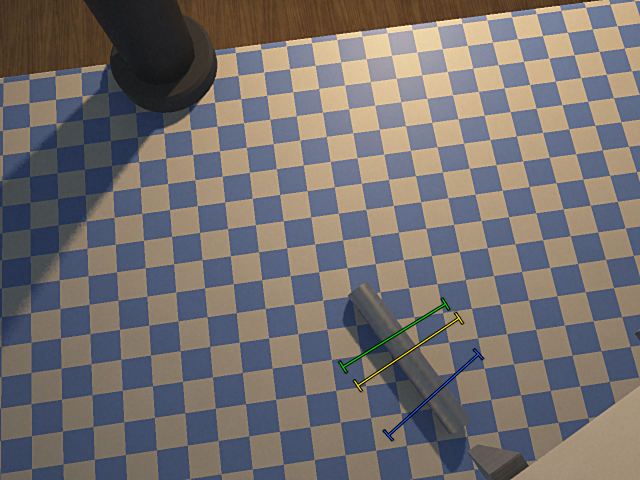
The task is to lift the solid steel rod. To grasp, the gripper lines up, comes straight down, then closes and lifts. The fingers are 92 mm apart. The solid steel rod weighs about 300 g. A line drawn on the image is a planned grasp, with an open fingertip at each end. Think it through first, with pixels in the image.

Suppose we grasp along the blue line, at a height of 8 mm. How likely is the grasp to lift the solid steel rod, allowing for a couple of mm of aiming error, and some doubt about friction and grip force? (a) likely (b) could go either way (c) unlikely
Open fingertips: (388, 435) and (478, 354)
Way in: clear.
The fingers overlap it by 11 mm from their tips.
Width at the pads: 20 mm
Once gripped, the pads press on it head-on.
Weight: about 300 g
Center of mass: (406, 354), 35 mm horizontally from the middle of where it's gripped
The pads can hold that.
Answer: a
